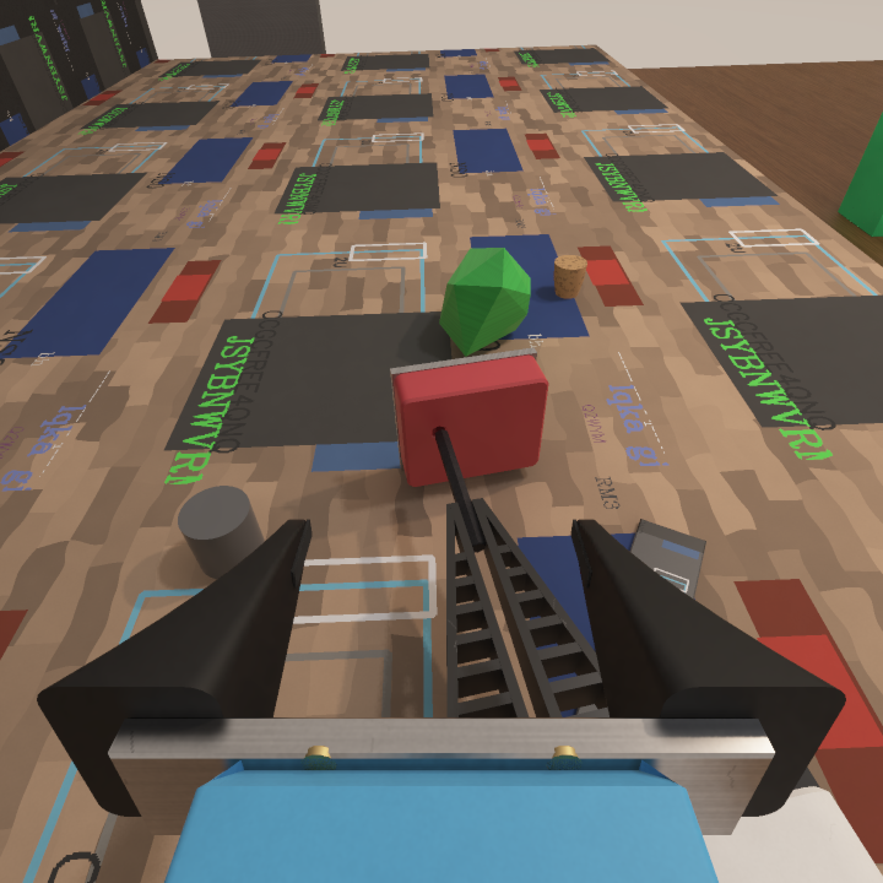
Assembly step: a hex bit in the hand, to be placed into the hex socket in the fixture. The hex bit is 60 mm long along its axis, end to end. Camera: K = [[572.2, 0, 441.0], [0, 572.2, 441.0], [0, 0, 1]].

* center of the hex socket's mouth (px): (439, 432)
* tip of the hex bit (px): (441, 434)
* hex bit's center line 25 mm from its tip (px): (454, 475)
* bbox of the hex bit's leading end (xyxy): [434, 428, 447, 439]
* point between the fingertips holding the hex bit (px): (464, 506)
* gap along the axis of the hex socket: 3.7 mm
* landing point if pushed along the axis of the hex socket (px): (439, 428)

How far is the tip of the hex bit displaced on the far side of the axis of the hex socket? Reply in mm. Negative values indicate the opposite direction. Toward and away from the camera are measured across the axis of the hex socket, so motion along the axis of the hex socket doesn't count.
-2.4

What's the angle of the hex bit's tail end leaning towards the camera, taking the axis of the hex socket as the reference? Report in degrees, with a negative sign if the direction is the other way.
0

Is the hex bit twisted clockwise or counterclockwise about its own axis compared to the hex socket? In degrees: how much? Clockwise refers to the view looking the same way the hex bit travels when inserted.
Unclear from this view: somewhere between 7° clockwise and 21° counterclockwise. A closer look or another angle would help.
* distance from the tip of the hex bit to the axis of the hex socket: 2.4 mm
